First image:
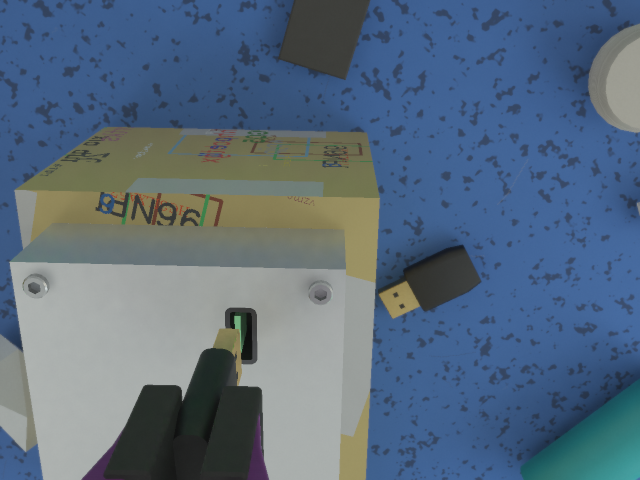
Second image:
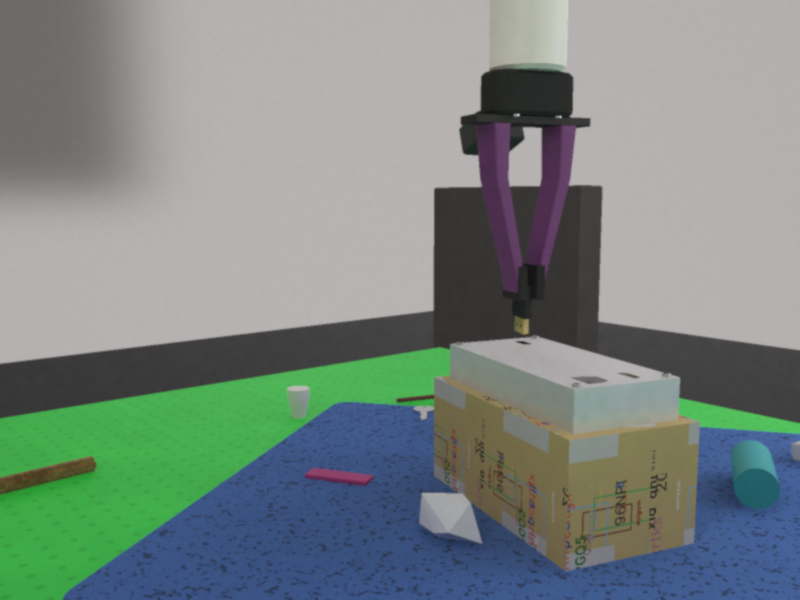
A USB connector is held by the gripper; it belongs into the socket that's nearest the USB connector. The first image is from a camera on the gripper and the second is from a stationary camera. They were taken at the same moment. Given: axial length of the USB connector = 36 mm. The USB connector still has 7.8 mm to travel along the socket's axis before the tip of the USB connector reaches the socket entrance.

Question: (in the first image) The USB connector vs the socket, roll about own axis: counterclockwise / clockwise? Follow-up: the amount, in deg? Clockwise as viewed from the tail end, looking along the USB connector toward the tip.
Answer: counterclockwise, 0.6°
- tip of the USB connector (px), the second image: (521, 332)
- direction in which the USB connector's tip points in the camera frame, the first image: [0.07, -0.44, 0.90]
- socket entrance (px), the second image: (523, 342)
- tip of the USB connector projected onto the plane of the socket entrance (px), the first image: (235, 333)
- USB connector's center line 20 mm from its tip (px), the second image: (521, 305)
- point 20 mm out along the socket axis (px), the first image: (229, 383)
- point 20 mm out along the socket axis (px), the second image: (523, 315)
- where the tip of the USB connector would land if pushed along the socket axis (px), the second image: (521, 342)

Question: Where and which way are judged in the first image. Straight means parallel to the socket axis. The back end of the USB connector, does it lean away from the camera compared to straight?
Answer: Yes

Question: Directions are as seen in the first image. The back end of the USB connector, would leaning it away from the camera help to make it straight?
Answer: No
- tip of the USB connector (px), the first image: (230, 350)
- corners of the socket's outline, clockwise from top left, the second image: (515, 341), (521, 341), (530, 343), (524, 344)
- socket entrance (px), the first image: (241, 336)

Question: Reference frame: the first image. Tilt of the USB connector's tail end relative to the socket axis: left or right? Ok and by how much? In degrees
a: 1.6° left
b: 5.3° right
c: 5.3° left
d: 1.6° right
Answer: a

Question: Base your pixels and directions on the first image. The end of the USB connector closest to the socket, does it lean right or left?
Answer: It leans right.
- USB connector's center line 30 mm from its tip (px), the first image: (200, 445)
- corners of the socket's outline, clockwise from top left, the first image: (229, 311), (251, 312), (252, 360), (231, 359)
